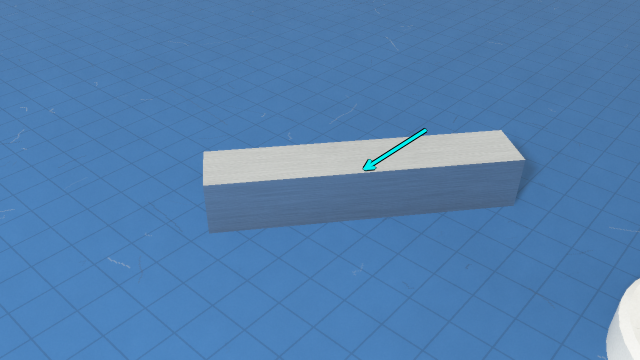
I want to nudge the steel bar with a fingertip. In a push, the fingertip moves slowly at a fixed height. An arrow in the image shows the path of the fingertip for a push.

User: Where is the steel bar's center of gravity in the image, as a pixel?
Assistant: [362, 179]

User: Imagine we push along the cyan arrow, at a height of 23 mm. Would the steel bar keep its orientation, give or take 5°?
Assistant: No.
